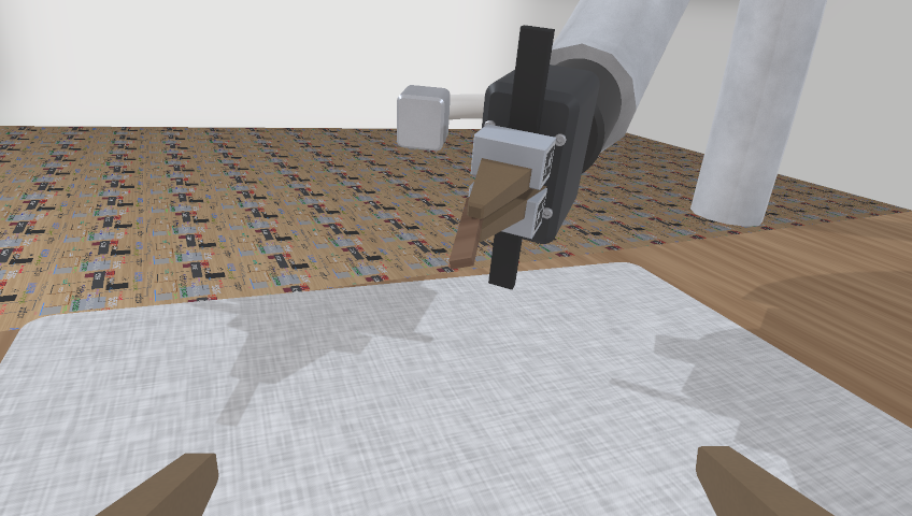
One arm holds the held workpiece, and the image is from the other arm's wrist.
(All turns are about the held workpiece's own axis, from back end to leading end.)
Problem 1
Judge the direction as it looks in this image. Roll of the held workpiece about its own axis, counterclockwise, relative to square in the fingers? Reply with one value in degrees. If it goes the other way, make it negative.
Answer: 19
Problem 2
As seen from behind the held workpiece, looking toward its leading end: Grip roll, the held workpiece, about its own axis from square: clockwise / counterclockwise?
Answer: clockwise
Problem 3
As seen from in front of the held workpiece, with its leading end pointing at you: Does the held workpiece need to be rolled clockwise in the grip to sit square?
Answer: yes
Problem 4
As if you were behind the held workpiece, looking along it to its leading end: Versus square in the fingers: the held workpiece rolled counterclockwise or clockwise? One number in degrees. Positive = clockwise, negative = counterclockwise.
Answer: 19
